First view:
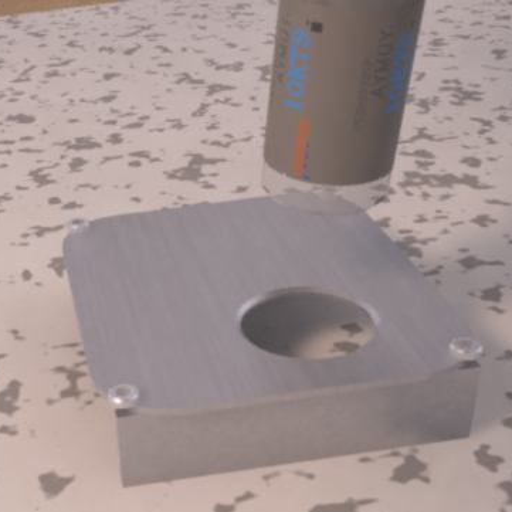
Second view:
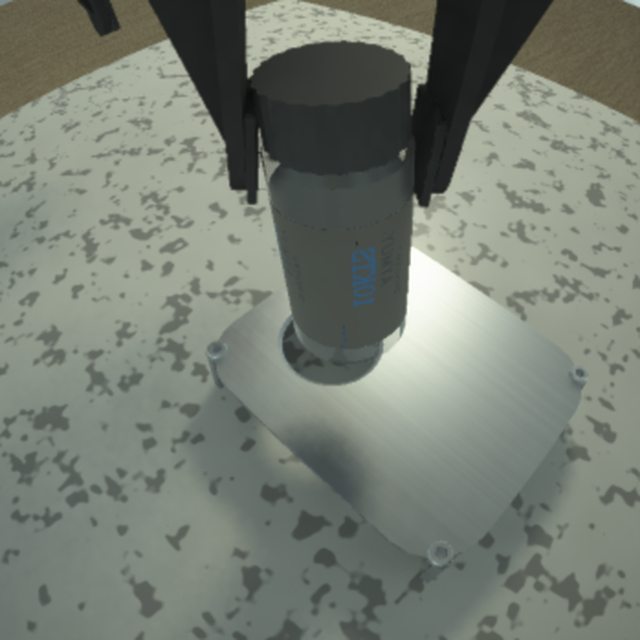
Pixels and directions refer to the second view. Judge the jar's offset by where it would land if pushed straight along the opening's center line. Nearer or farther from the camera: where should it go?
farther
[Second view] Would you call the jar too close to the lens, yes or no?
Yes
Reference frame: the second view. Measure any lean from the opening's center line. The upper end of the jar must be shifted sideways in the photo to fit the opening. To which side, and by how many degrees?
Right, 5.2°
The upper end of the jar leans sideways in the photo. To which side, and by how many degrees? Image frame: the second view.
Left, 5.2°
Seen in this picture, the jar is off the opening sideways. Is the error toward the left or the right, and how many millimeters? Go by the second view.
Toward the right, 4.7 mm
